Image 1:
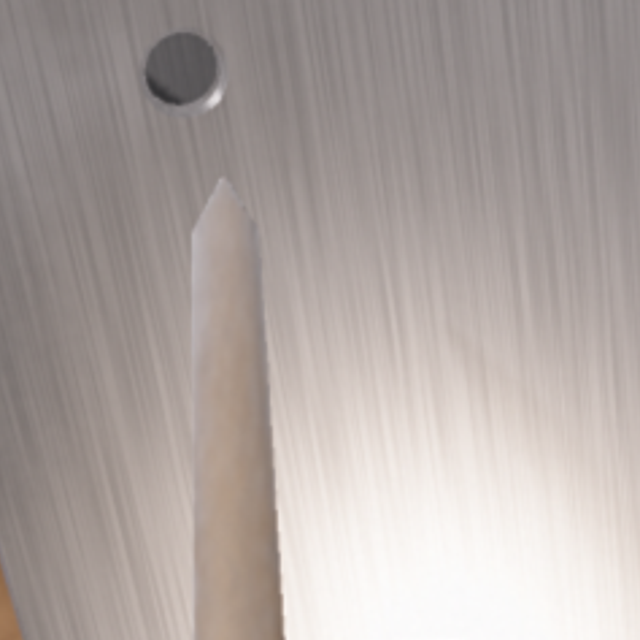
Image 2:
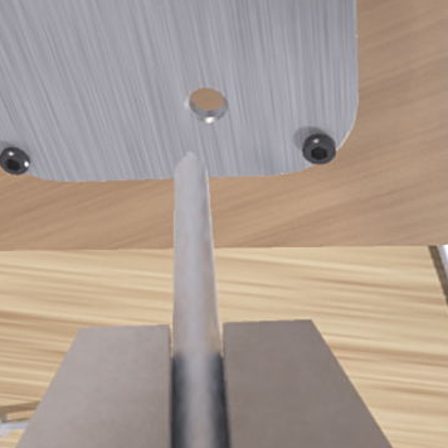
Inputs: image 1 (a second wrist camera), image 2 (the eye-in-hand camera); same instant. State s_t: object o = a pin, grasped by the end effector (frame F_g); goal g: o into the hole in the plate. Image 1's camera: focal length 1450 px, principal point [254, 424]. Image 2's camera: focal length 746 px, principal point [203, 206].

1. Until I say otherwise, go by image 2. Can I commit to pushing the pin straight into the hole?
Not yet. Tilt the pin's tail end 5.6 degrees left and 19.4 degrees away from the camera, pivoting on its tip. Shift the pin 0.7 mm right and 3.6 mm away from the camera. Then guide it straight in.
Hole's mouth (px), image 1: [184, 72]
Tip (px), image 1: [224, 181]
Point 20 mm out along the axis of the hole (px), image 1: [239, 142]
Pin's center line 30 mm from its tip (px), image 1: [237, 569]
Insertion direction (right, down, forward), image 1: [-0.19, -0.40, 0.90]
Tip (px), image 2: [190, 153]
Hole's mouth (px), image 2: [206, 105]
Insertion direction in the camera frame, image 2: [0.13, -0.71, 0.69]
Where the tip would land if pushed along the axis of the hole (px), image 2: [205, 83]
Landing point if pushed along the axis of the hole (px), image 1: [187, 128]
